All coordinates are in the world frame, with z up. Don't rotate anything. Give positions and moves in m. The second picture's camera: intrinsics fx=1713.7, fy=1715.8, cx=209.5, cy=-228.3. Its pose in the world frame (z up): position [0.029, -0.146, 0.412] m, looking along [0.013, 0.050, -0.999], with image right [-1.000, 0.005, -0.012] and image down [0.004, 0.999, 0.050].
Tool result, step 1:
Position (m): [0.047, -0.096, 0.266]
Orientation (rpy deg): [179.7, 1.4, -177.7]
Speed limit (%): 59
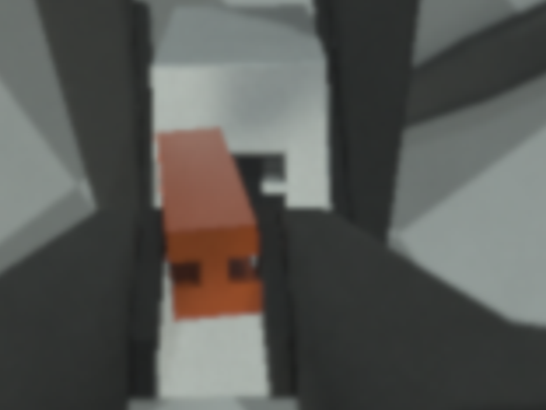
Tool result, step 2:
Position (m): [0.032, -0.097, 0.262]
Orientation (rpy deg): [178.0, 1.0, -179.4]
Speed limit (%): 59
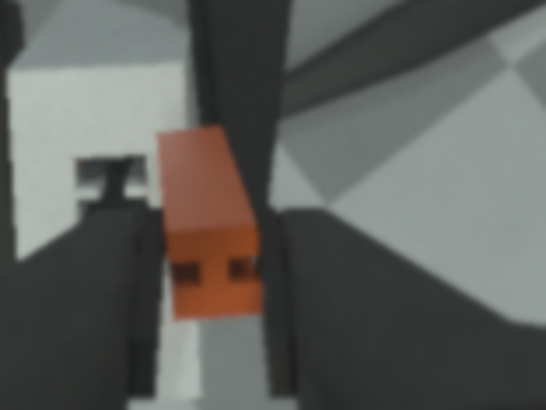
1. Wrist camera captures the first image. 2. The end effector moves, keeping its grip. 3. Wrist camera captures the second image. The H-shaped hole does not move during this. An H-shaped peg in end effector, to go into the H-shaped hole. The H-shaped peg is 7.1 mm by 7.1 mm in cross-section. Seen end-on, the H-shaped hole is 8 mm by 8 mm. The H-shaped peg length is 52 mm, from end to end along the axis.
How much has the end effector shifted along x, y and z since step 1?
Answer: [-0.015, -0.001, -0.004]
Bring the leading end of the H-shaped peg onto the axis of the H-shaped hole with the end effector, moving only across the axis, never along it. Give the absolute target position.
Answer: [0.041, -0.093, 0.262]
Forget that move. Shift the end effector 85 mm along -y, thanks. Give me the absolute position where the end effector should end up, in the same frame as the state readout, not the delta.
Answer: [0.032, -0.182, 0.262]
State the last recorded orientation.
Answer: [178.0, 1.0, -179.4]
